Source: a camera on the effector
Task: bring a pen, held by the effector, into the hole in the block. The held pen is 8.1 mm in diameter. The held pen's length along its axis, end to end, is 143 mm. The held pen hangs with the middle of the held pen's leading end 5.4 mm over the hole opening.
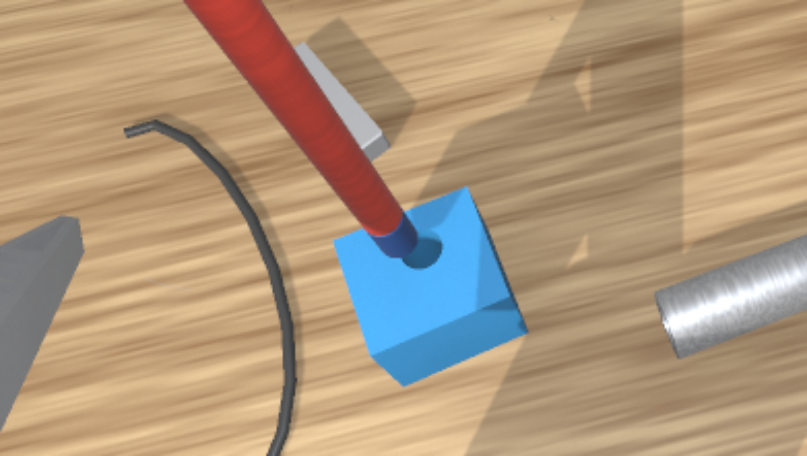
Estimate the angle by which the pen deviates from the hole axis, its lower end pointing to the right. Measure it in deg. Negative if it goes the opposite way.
0.4
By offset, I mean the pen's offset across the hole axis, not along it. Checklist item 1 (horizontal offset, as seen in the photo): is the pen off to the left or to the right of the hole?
Left
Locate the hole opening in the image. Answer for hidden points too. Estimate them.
[421, 249]
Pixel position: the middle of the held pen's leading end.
[399, 241]
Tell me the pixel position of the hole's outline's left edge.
[399, 249]
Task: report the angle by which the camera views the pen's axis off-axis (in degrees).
25.0
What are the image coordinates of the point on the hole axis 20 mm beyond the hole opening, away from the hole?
[397, 214]
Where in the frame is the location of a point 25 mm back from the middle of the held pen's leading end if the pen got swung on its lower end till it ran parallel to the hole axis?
[367, 195]
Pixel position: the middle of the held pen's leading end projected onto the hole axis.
[415, 240]
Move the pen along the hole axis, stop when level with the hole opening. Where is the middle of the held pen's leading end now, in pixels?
[406, 250]
